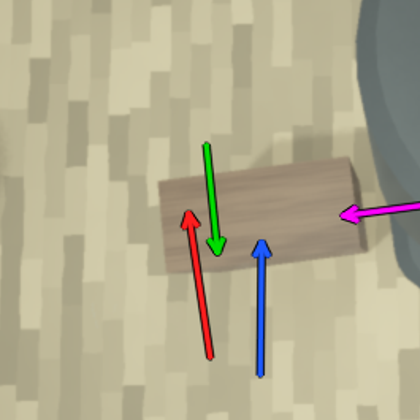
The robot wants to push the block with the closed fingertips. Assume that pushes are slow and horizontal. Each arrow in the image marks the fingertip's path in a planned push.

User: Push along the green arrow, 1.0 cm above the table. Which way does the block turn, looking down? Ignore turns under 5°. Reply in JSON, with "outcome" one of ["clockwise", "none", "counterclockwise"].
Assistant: {"outcome": "counterclockwise"}
